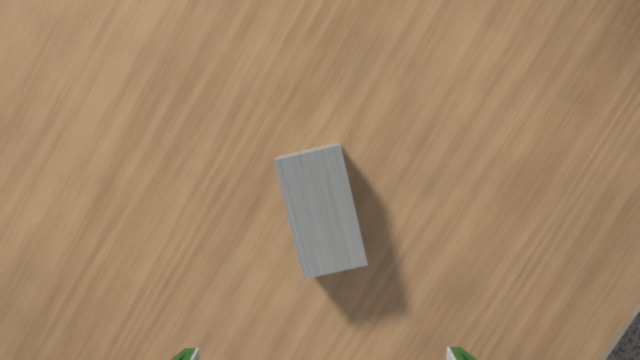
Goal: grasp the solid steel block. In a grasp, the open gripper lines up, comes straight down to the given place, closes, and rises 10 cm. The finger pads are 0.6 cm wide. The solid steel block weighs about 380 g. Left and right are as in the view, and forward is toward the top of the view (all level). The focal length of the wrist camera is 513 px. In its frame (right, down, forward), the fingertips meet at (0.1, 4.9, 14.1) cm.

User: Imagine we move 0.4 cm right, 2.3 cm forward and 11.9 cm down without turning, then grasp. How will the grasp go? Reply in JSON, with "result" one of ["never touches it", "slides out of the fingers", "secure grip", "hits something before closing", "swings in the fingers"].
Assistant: {"result": "secure grip"}

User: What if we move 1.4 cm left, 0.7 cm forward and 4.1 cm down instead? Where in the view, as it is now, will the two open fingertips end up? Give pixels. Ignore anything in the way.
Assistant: (187, 285) and (380, 284)

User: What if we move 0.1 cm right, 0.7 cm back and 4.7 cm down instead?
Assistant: (233, 317) and (418, 316)

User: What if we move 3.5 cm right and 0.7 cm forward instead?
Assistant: (327, 331) and (577, 330)

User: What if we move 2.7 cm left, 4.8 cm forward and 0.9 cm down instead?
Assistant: (107, 180) and (349, 179)

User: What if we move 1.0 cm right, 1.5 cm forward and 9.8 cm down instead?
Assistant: (271, 227) and (418, 226)
